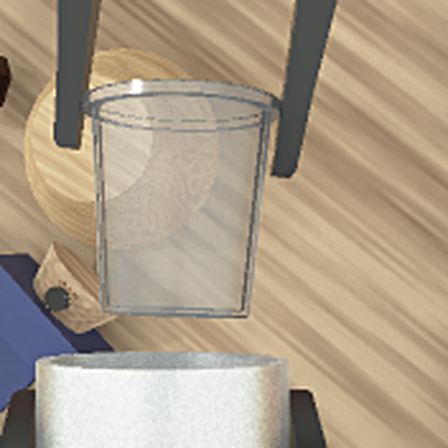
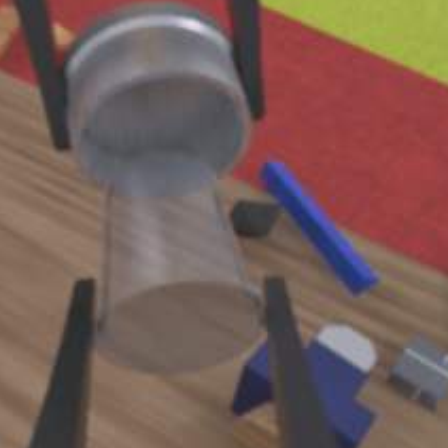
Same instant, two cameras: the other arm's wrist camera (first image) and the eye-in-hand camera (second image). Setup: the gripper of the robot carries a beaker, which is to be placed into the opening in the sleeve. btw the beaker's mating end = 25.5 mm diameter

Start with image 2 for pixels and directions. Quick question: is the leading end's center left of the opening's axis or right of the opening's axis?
left
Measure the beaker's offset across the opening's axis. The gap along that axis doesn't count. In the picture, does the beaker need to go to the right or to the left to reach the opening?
It needs to go to the right.
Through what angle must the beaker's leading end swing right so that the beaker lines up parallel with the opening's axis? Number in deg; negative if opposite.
-2
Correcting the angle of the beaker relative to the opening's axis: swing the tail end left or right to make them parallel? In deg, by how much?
right, 2°
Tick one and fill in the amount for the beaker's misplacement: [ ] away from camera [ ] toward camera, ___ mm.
Away from camera, 8 mm
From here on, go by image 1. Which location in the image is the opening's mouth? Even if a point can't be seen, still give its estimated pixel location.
(162, 359)
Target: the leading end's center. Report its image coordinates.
(175, 314)
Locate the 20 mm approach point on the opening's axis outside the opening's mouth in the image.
(161, 235)
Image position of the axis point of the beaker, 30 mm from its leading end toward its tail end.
(180, 139)
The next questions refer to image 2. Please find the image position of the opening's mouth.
(163, 142)
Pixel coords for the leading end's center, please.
(160, 191)
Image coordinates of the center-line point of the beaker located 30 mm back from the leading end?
(177, 304)
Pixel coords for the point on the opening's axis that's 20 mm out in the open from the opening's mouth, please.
(177, 210)
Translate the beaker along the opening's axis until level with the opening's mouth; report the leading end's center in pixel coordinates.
(156, 168)
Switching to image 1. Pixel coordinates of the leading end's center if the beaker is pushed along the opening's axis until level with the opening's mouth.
(175, 355)
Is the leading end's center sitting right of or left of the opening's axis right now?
right
